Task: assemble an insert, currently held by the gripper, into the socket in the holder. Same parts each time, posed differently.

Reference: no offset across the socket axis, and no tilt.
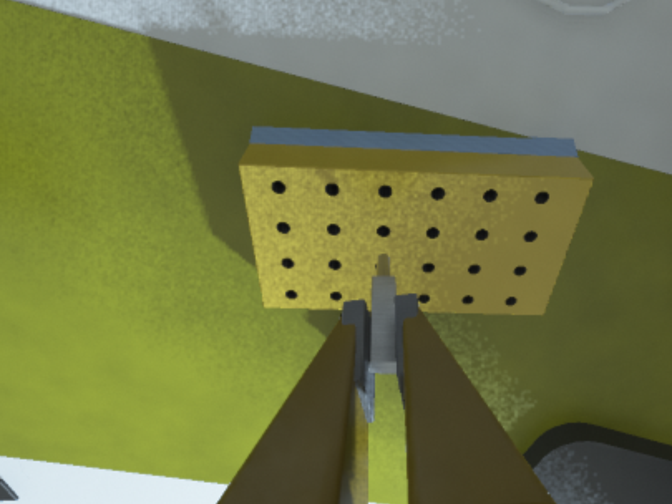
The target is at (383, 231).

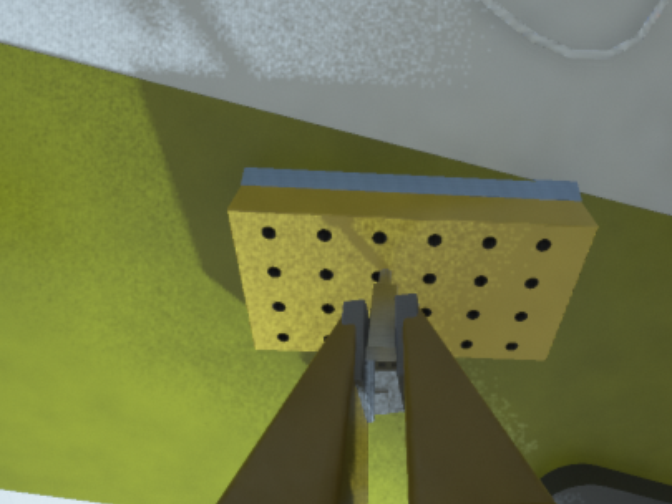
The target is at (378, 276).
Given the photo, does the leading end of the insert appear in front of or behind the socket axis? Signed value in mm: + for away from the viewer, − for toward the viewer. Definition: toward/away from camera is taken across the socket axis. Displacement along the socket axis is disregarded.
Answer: -2.7
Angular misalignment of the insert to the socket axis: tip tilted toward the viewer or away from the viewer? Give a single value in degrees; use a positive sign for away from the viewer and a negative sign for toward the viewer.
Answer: 12
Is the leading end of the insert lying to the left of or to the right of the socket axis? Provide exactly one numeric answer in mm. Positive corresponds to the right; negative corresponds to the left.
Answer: 2.8
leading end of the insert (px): (385, 273)
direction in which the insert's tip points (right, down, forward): [0.02, -0.46, 0.89]

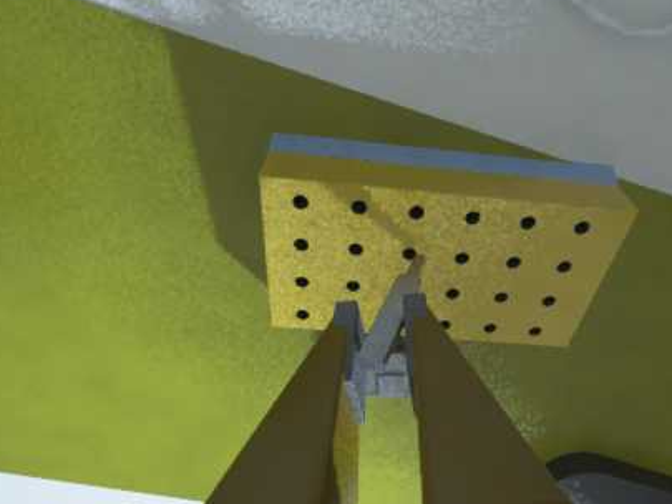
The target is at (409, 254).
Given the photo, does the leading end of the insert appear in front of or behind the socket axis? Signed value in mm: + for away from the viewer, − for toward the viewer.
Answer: 0.0
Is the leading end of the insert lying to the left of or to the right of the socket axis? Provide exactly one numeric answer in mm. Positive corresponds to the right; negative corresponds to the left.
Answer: 3.6
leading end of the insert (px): (420, 258)
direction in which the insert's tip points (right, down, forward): [0.32, -0.63, 0.71]

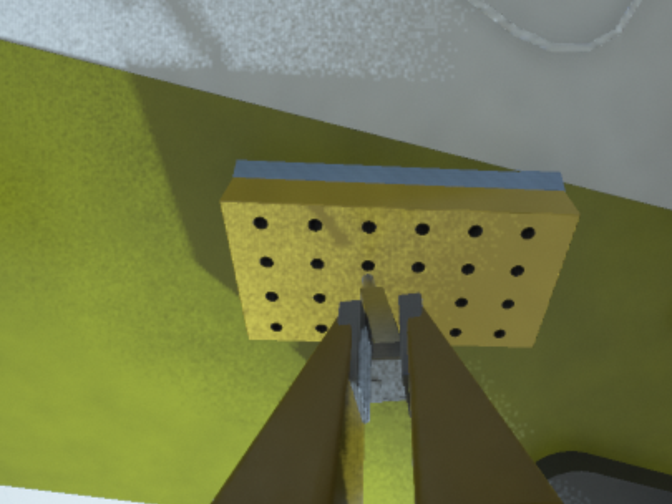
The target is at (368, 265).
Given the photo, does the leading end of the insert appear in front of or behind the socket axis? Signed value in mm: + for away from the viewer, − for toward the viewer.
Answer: 0.0
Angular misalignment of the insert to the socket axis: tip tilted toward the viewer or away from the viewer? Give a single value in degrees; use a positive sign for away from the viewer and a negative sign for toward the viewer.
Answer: 16
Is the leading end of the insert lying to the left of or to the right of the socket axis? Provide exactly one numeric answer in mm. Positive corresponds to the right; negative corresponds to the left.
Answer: 0.1
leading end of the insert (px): (367, 279)
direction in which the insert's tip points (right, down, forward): [-0.15, -0.40, 0.91]

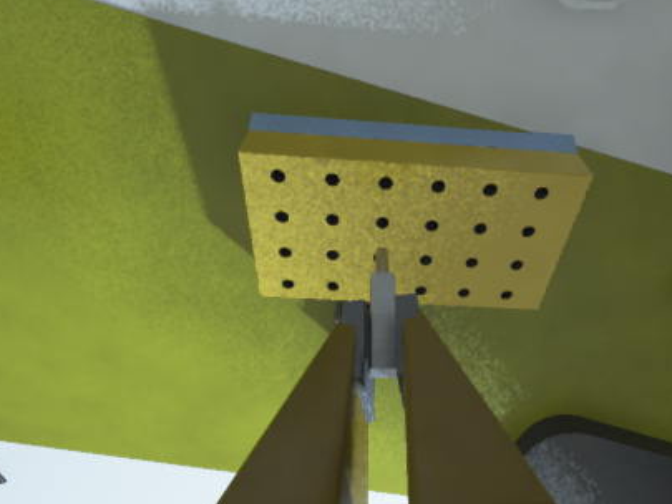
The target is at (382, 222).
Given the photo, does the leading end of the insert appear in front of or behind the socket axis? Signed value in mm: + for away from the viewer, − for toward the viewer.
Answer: -1.1
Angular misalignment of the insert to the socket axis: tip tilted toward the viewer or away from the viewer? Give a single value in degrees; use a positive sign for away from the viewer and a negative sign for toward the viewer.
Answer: -5
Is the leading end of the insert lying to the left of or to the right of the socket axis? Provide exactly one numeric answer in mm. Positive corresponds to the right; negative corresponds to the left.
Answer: -0.2
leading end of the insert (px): (382, 251)
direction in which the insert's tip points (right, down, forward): [-0.03, -0.72, 0.69]

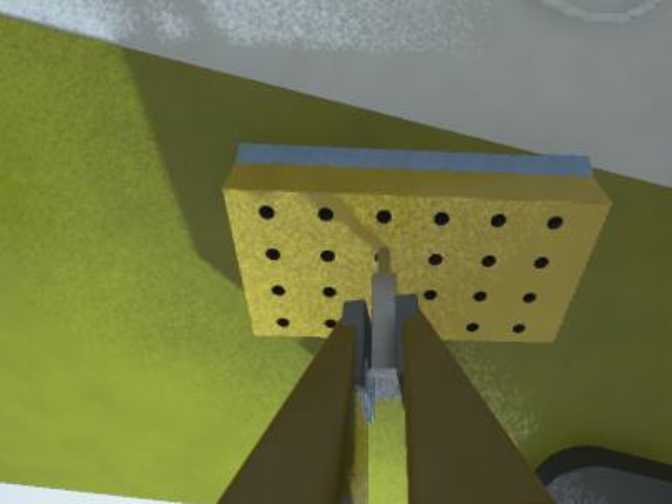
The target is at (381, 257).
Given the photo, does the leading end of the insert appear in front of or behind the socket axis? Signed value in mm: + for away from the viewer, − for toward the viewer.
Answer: -2.9
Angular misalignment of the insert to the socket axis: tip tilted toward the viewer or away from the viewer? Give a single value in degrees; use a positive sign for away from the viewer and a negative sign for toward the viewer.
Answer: -5
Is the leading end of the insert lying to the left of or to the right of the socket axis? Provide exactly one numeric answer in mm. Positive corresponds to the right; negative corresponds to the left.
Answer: 0.9
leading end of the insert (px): (384, 251)
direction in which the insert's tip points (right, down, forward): [-0.01, -0.72, 0.69]

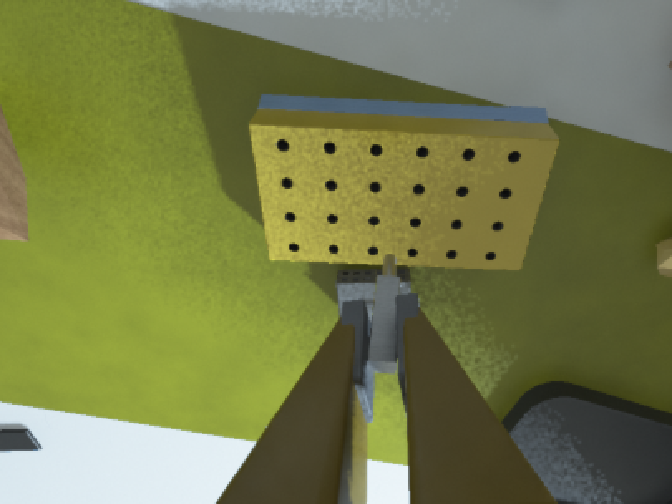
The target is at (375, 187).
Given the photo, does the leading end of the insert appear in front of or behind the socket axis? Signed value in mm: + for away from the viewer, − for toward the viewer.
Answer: 2.2
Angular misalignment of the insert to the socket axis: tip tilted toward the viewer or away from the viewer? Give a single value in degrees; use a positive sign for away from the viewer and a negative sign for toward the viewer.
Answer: 0
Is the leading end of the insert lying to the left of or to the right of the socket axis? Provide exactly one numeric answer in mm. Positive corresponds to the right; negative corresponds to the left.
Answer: 6.8
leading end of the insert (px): (390, 258)
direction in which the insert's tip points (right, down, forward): [0.05, -0.64, 0.77]

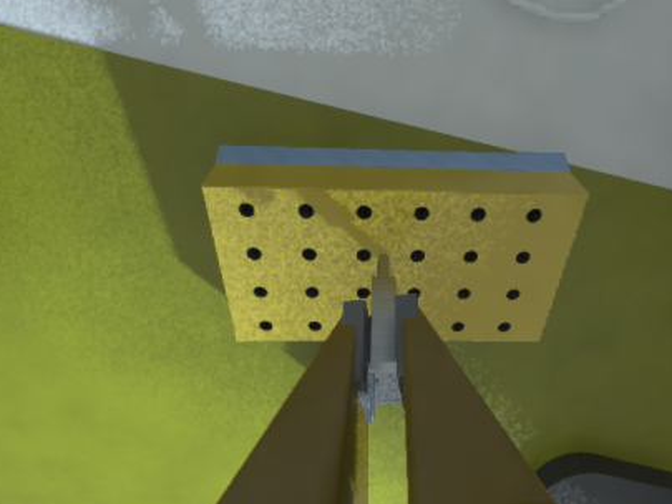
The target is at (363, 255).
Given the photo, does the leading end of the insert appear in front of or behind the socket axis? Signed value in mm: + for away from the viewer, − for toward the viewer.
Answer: 1.1
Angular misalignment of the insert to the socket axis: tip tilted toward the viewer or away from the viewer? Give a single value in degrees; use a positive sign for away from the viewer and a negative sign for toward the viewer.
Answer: -3
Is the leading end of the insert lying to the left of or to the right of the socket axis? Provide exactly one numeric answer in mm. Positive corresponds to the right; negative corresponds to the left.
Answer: 6.9
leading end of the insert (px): (383, 258)
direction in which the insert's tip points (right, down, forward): [-0.01, -0.65, 0.76]
